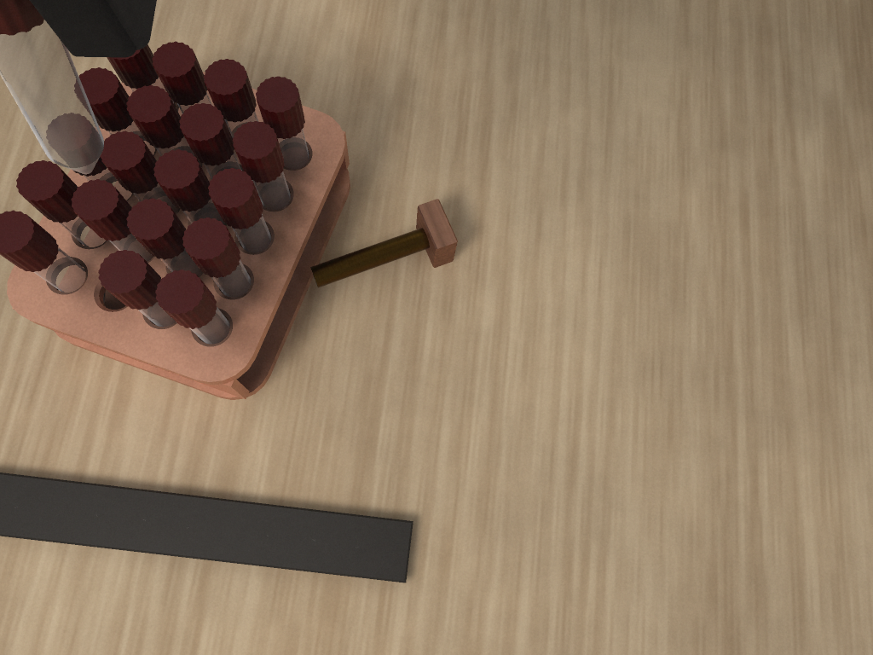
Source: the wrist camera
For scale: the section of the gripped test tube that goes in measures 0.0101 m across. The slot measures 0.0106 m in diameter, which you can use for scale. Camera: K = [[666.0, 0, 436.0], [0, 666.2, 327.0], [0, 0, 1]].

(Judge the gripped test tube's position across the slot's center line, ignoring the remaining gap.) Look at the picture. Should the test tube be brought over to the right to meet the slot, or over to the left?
left
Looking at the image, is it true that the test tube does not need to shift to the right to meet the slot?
Yes
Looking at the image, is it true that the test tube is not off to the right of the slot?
No
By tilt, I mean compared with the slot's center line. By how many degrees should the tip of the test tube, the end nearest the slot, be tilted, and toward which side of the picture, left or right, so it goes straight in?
11° to the right
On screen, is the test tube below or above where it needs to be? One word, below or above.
below
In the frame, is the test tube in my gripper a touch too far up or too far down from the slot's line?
down
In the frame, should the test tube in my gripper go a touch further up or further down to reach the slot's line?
up
